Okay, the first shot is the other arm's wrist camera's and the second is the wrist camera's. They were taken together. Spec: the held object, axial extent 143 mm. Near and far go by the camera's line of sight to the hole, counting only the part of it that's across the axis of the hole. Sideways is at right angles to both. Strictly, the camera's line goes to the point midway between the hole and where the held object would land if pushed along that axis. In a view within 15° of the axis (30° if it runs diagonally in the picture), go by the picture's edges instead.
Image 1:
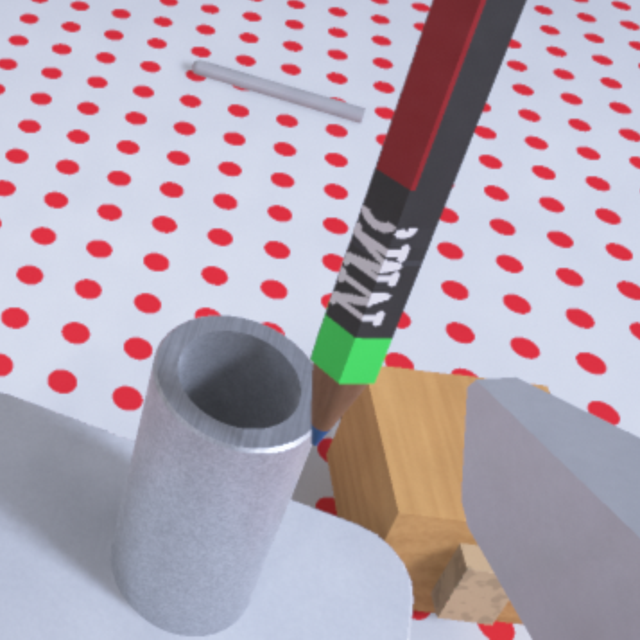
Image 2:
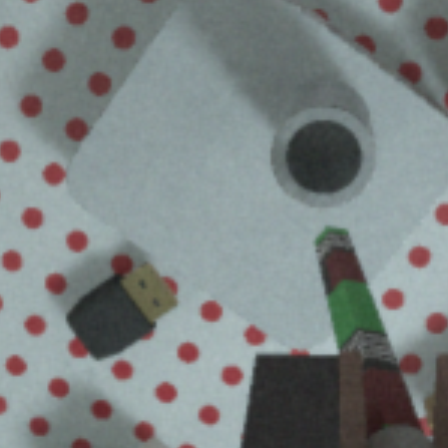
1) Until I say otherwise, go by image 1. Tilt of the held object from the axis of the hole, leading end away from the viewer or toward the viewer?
toward

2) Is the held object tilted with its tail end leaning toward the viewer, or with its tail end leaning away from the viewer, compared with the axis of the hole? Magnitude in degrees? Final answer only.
away, 5°

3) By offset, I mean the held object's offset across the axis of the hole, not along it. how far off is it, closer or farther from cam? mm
closer, 10 mm

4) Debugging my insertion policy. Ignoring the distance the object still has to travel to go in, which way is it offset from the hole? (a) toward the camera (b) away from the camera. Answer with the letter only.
a
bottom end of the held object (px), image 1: (314, 443)
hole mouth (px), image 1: (239, 377)
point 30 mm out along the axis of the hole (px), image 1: (293, 200)
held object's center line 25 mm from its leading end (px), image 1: (376, 273)
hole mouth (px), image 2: (323, 157)
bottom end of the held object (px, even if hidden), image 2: (330, 232)
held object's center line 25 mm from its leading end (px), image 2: (337, 256)
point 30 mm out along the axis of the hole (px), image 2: (323, 188)
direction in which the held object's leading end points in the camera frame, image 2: [-0.03, -0.35, 0.94]
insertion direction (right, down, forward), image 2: [0.02, -0.42, 0.91]
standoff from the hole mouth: 6 mm
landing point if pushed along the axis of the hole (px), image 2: (330, 225)
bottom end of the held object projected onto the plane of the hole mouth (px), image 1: (302, 473)

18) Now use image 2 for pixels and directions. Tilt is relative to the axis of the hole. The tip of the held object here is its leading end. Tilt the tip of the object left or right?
Right
